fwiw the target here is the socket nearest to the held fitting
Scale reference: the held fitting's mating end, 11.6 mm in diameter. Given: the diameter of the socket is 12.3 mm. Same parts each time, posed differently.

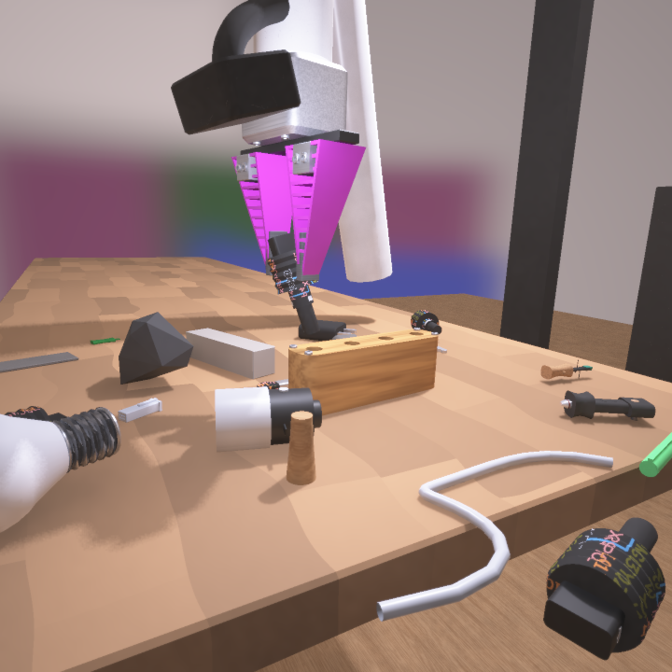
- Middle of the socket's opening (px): (314,348)
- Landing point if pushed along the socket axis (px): (312,349)
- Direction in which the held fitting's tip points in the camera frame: [0.30, 0.94, 0.15]

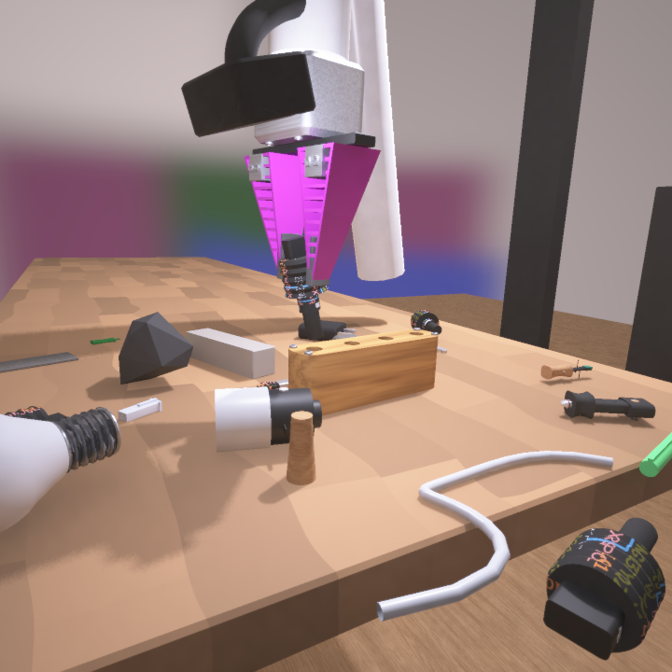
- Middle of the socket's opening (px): (314,348)
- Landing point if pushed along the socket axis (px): (315,349)
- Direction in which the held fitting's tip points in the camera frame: [0.17, 0.93, 0.32]

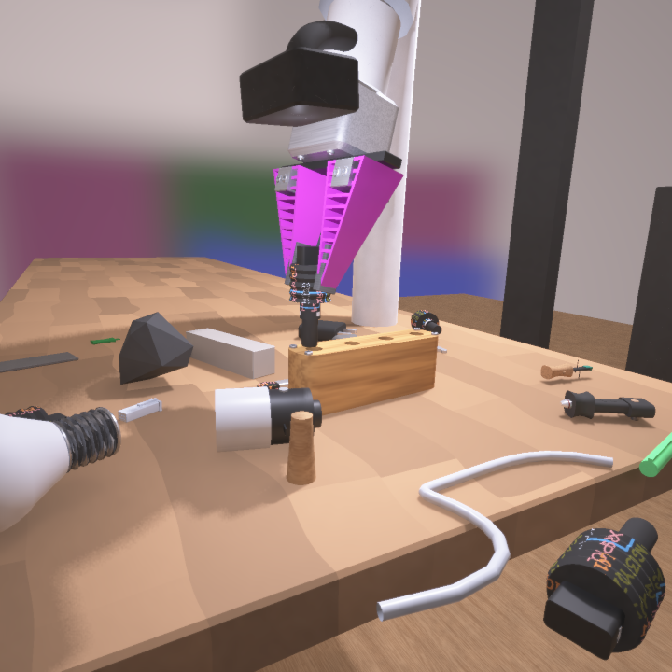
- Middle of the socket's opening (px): (314,348)
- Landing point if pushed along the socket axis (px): (309,347)
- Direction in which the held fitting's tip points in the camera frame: [-0.03, 0.97, 0.24]

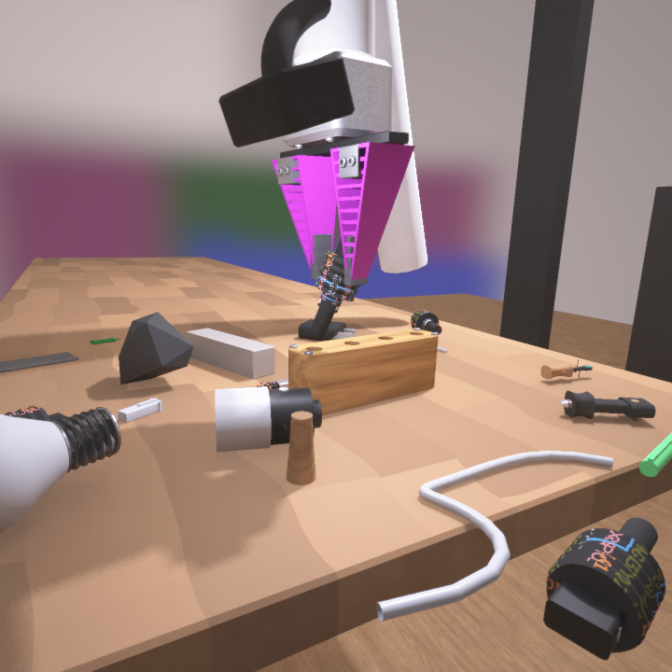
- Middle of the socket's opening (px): (314,348)
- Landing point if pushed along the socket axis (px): (316,348)
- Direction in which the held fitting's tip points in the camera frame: [-0.38, 0.88, 0.30]

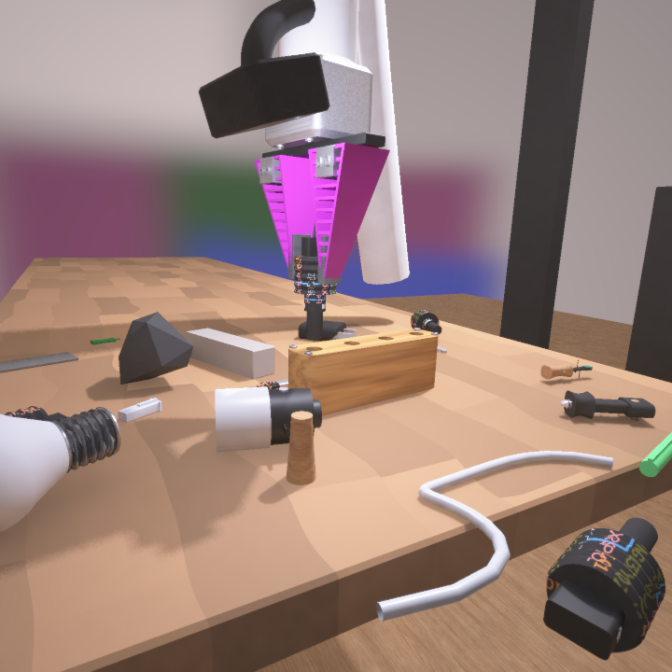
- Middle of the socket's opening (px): (314,348)
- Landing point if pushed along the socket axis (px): (314,348)
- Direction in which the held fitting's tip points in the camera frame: [-0.03, 0.97, 0.22]

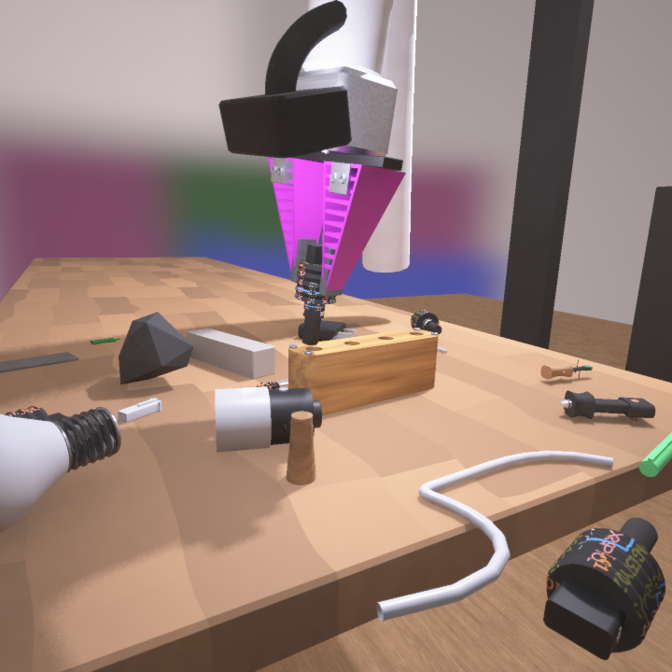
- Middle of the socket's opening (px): (314,348)
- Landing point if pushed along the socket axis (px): (309,347)
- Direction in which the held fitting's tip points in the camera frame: [-0.14, 0.94, 0.31]

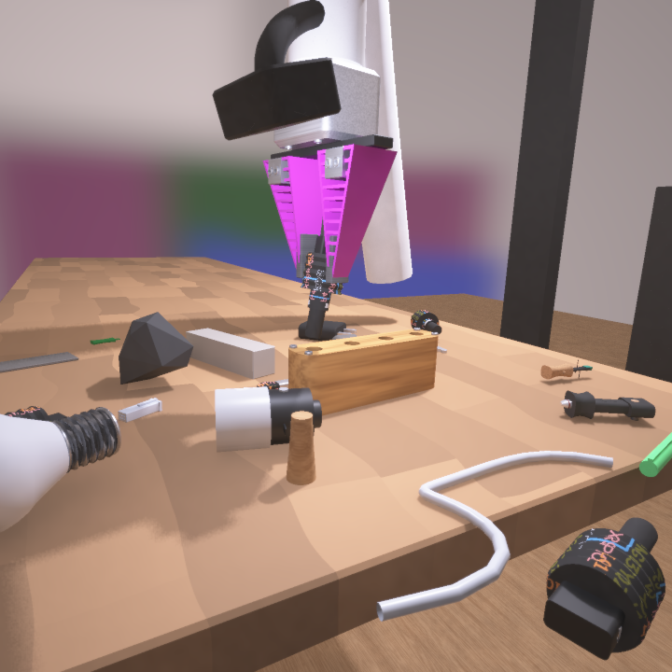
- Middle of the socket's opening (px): (314,348)
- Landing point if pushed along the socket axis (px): (312,348)
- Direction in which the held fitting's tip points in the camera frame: [-0.19, 0.98, 0.09]

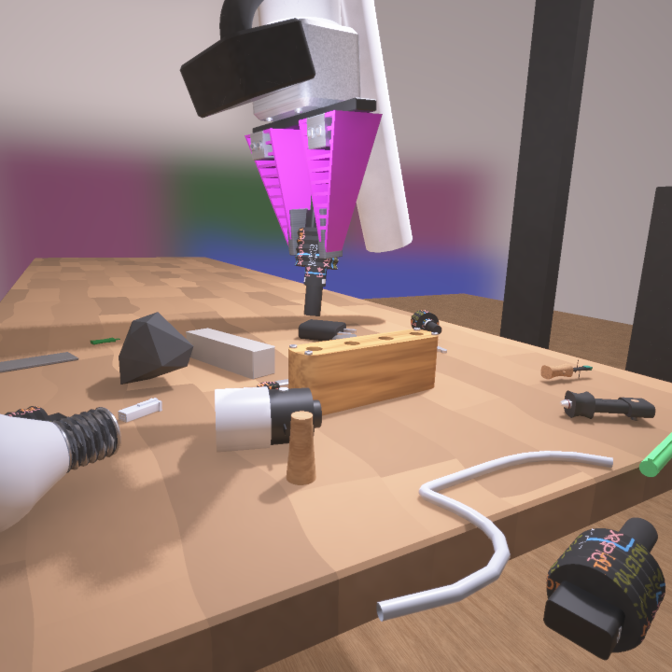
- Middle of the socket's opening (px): (314,348)
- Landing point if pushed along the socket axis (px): (311,350)
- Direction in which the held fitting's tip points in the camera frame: [-0.09, 0.99, 0.09]
